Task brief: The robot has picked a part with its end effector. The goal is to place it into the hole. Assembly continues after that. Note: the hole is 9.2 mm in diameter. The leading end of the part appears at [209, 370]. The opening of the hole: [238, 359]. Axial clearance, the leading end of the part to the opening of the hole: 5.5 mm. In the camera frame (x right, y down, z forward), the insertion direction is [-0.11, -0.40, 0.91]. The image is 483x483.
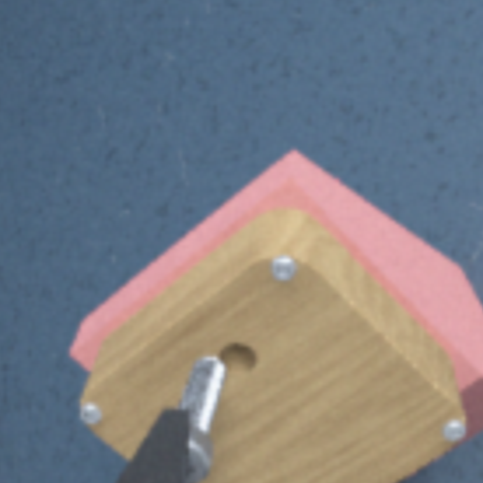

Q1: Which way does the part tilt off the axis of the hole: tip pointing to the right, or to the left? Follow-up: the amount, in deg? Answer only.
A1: Right, 5 deg

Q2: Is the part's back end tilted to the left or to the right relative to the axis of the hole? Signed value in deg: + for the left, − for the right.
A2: 5

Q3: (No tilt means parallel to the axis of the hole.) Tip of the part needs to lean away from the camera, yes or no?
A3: No

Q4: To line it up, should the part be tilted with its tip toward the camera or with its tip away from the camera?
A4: Tilt it 6° with its tip toward the camera.

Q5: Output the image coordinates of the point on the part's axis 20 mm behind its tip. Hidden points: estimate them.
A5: [193, 416]

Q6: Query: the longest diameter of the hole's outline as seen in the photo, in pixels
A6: 38 px

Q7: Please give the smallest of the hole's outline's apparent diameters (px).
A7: 30 px

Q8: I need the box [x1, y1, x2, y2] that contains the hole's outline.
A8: [219, 343, 256, 374]

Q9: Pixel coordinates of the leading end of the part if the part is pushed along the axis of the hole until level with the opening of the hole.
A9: [212, 356]

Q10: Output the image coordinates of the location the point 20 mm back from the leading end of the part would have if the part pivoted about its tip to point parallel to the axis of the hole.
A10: [200, 426]
